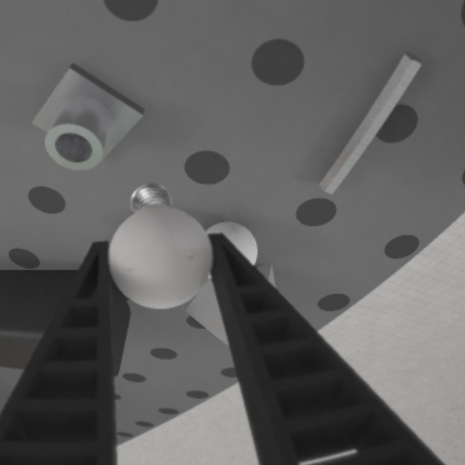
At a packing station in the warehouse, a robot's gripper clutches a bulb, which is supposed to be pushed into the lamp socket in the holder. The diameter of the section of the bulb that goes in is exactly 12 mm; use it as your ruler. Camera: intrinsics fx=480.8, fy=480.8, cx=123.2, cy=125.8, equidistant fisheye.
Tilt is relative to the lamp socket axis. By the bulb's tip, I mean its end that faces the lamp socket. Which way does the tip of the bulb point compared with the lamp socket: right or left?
Left

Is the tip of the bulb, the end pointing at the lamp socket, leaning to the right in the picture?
No

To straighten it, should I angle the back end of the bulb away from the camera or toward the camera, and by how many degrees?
Away from the camera, 17 degrees

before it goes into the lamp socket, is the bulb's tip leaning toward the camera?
no

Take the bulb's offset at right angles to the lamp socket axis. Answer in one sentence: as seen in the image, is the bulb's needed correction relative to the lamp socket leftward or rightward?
Its needed correction is leftward.

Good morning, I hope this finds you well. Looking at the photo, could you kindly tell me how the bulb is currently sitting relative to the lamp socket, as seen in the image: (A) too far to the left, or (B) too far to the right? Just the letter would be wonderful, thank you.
B

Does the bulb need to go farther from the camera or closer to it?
Farther from the camera, by 8.3 mm.

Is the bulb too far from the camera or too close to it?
Too close to the camera, by 8.3 mm.

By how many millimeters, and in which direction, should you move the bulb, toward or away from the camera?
8.3 mm away from the camera
